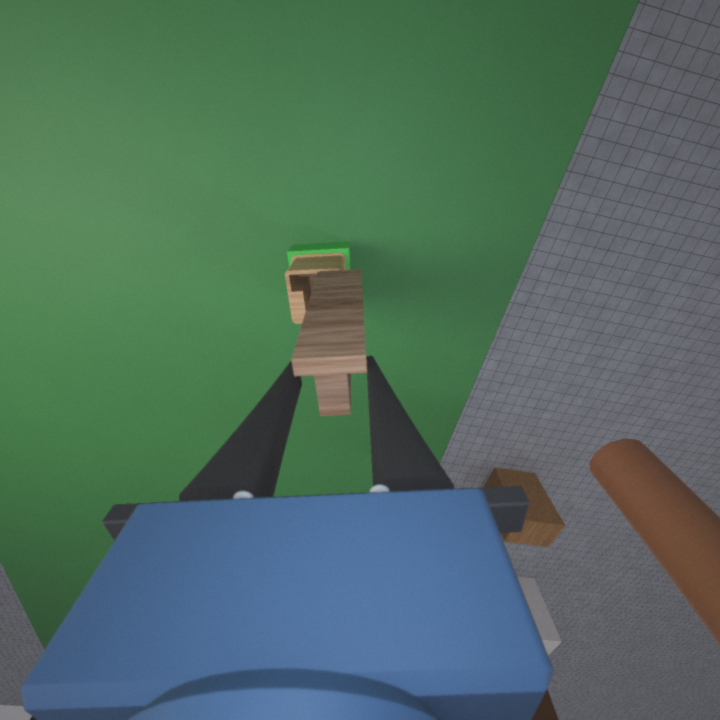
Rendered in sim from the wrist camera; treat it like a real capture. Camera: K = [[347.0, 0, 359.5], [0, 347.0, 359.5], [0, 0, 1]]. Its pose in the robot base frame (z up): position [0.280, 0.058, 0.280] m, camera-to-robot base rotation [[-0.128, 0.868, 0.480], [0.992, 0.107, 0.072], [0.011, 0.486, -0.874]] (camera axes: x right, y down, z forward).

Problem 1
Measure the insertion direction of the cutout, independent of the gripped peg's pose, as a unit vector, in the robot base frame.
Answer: [0.00, 0.00, -1.00]
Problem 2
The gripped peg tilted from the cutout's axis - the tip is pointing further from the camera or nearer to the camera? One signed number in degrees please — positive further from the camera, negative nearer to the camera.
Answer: -2
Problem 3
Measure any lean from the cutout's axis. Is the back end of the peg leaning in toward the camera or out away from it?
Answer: away
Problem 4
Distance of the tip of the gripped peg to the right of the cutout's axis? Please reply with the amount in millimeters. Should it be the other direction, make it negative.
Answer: +17.2
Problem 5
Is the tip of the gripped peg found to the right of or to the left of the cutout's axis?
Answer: right
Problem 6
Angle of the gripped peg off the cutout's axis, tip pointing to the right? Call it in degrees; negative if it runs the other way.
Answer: -1
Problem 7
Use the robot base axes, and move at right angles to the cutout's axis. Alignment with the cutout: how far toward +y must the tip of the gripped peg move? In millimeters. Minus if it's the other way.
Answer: -18.3
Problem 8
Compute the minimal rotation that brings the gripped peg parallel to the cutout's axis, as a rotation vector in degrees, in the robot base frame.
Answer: [0, -2, 0]
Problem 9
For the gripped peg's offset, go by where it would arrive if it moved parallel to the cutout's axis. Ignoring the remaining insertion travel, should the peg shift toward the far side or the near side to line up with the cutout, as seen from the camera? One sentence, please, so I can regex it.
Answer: It should shift toward the far side.
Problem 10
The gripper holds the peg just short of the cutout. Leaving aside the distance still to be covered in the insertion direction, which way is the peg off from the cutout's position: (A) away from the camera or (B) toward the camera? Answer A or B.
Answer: B
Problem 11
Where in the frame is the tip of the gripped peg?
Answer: (341,291)
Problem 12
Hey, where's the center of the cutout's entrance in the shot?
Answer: (315,296)
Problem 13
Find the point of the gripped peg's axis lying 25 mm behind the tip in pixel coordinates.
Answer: (339,304)
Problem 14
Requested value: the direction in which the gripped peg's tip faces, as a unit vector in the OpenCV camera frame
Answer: [-0.01, -0.52, 0.85]
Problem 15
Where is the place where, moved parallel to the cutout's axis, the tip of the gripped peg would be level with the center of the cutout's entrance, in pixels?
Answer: (341,289)
